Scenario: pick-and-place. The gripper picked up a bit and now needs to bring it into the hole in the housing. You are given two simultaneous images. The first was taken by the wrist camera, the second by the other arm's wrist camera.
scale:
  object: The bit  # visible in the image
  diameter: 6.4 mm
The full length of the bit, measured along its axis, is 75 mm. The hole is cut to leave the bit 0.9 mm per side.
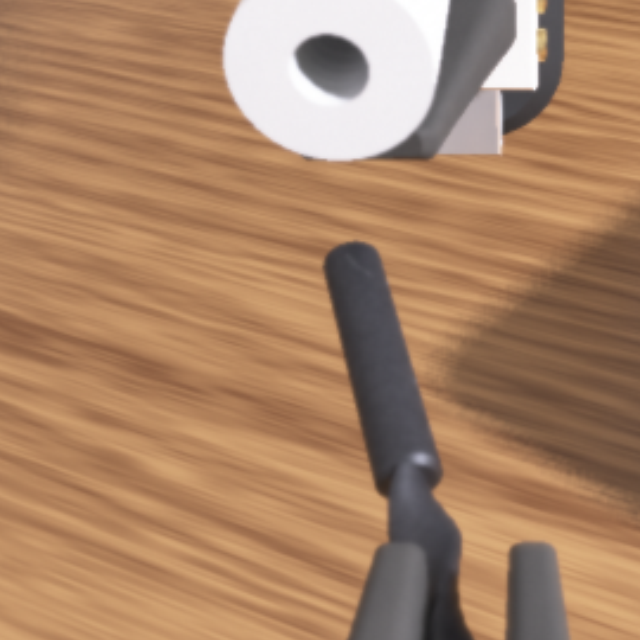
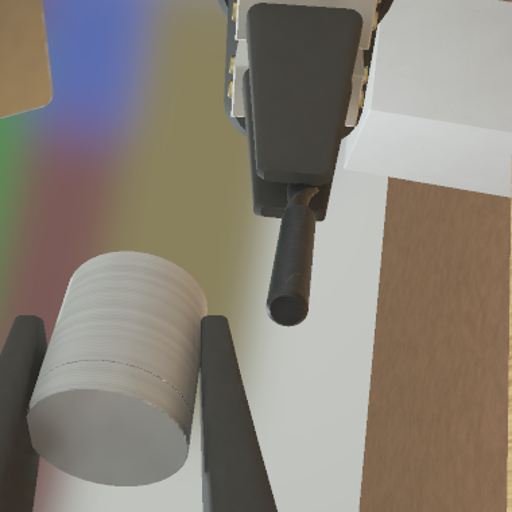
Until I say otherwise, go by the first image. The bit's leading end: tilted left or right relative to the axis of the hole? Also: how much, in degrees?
Left, 16°

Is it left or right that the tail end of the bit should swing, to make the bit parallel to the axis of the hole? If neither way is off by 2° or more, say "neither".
Left

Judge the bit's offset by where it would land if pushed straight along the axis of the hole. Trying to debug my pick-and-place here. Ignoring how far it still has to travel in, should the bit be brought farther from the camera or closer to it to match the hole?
Closer

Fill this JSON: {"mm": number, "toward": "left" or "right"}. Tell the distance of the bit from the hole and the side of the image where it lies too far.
{"mm": 6.9, "toward": "right"}

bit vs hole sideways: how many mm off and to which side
6.9 mm, right
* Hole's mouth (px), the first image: (330, 69)
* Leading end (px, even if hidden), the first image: (351, 260)
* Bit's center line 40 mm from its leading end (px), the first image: (424, 536)
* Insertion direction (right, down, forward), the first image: [-0.01, -0.58, 0.82]
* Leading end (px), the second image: (286, 310)
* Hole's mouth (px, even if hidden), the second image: (137, 302)
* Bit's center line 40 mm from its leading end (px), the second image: (300, 205)
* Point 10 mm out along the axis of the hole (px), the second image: (147, 257)
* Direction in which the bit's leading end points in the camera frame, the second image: [-0.20, 0.36, -0.91]
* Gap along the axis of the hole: 1.7 mm
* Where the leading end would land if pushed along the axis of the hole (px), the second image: (286, 318)
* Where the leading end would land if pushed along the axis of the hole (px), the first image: (353, 252)

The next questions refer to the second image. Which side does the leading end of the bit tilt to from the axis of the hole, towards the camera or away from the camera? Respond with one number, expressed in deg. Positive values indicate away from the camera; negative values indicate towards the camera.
-16
